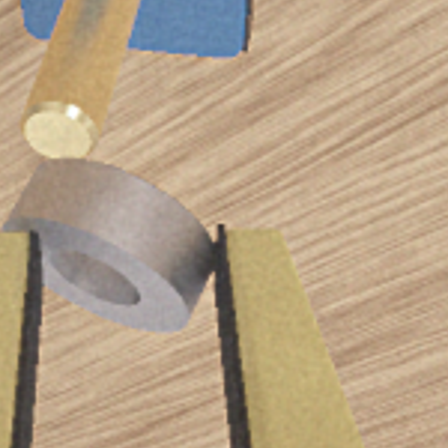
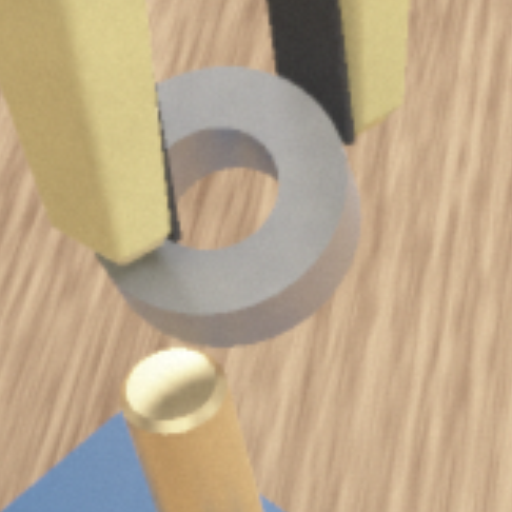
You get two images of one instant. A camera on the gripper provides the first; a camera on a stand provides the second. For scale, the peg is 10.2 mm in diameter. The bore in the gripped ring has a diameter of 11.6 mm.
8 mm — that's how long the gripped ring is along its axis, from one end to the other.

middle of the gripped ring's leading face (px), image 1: (125, 218)
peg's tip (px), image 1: (57, 136)
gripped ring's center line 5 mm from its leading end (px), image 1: (106, 253)
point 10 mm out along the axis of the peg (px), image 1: (37, 195)
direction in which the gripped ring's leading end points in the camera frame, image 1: [0.42, -0.81, 0.41]
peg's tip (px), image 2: (171, 384)
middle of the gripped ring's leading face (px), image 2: (232, 226)
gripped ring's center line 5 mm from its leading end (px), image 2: (221, 203)
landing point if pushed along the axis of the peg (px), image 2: (254, 312)
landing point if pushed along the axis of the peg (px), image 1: (143, 145)
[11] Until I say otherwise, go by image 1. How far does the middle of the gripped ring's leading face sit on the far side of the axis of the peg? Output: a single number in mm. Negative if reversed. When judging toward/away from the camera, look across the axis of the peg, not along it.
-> -2.9
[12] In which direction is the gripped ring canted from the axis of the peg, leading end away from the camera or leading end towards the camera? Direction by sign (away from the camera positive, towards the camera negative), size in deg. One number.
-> -15.8
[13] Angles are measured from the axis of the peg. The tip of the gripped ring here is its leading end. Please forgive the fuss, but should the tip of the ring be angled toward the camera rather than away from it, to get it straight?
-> No
